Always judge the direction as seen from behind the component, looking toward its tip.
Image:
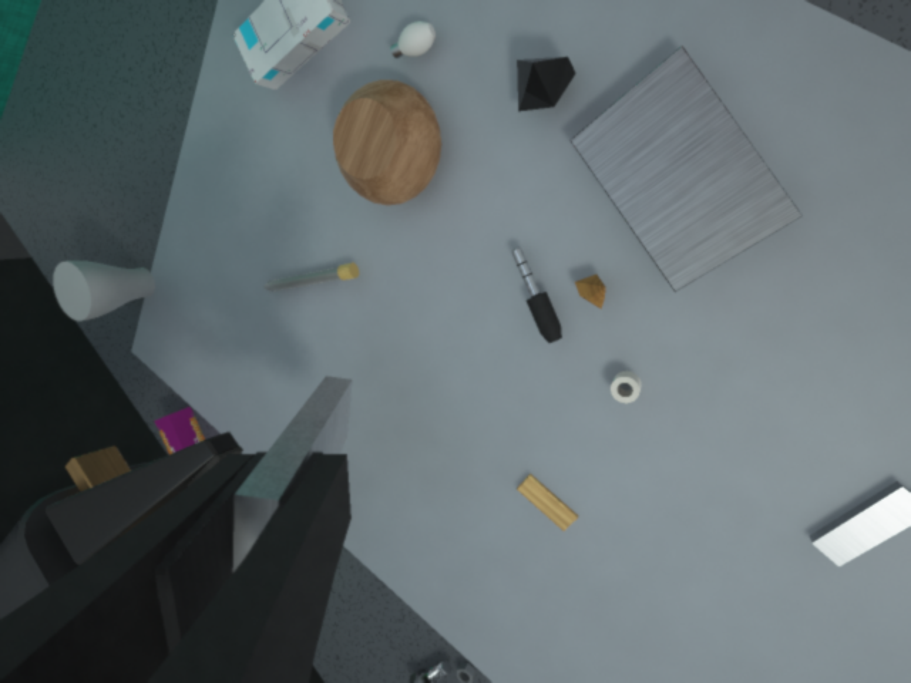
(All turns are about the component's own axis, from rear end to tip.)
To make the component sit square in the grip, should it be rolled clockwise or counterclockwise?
counterclockwise

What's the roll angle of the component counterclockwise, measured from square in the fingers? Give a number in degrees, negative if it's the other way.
-9
